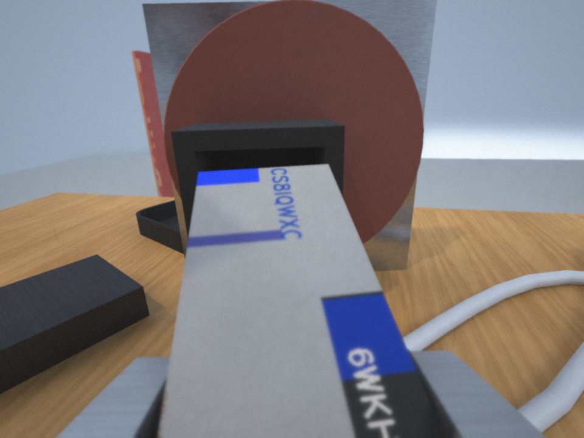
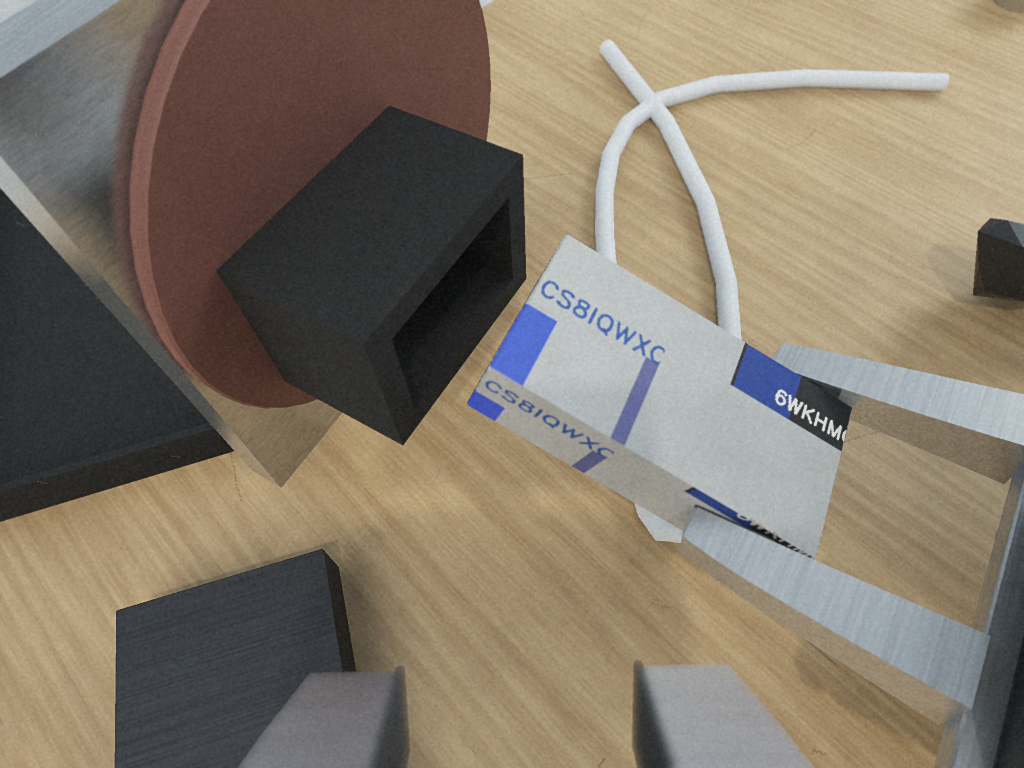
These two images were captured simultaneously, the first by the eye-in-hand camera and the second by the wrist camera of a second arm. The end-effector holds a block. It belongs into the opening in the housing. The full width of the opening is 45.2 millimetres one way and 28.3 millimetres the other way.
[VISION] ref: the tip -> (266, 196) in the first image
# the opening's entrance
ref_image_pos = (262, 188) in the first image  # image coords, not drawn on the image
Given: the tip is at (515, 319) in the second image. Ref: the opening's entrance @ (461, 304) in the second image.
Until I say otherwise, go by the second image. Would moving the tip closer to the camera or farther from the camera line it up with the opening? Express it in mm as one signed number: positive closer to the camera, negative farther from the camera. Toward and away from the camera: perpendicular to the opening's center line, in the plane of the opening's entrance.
0

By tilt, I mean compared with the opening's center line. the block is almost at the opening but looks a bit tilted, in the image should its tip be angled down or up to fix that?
its tip should be angled down.

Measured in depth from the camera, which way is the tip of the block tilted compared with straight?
Toward the camera

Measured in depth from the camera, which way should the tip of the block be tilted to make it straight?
Away from the camera

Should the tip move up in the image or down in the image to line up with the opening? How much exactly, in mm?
2 mm down

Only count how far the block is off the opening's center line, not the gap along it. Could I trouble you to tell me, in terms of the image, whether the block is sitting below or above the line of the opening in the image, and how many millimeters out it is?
Above, 2 mm

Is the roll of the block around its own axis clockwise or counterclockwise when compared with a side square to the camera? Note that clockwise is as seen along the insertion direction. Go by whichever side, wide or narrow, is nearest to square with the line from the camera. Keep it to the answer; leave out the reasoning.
Clockwise

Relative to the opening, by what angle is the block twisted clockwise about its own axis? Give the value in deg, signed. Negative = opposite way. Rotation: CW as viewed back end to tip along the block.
0.6
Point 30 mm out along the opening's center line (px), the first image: (257, 217)
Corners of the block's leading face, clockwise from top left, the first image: (200, 172), (326, 164), (321, 216), (211, 225)
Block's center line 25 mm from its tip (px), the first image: (273, 253)
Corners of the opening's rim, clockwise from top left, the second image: (508, 197), (513, 279), (414, 409), (391, 339)
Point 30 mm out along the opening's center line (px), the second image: (576, 357)
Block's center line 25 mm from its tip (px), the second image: (610, 376)
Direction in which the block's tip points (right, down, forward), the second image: [-0.86, -0.51, -0.06]
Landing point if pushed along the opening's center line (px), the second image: (464, 296)
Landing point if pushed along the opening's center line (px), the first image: (267, 185)

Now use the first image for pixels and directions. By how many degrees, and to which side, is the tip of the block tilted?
8.6° to the left
